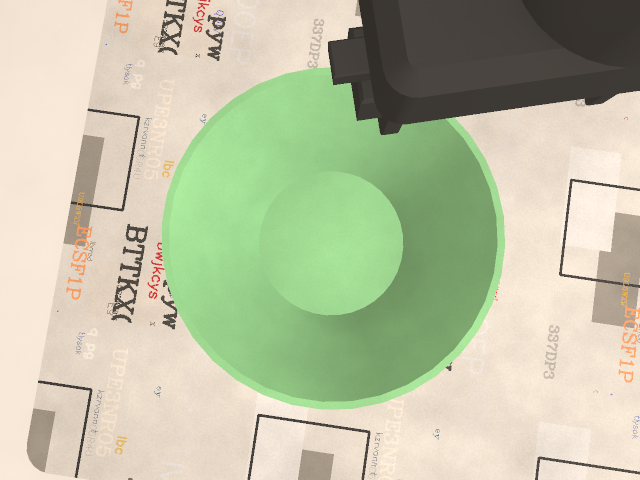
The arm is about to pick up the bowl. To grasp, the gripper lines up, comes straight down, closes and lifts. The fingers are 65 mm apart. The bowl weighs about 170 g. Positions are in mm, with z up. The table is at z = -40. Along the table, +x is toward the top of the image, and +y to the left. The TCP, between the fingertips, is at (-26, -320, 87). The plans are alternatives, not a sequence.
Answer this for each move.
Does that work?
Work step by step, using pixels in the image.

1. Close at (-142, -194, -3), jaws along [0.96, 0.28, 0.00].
Open fingertips: (165, 327) and (200, 457)
Their height above the table: 37 mm
Way in: clear.
Between the pads: nothing. They close 10 mm to the side of it.
Answer: No.

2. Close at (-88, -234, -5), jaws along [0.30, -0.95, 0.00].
Open fingertips: (204, 300) and (328, 261)
Their height above the table: 35 mm
Way in: a finger hits the bowl at (179, 294).
Answer: No.
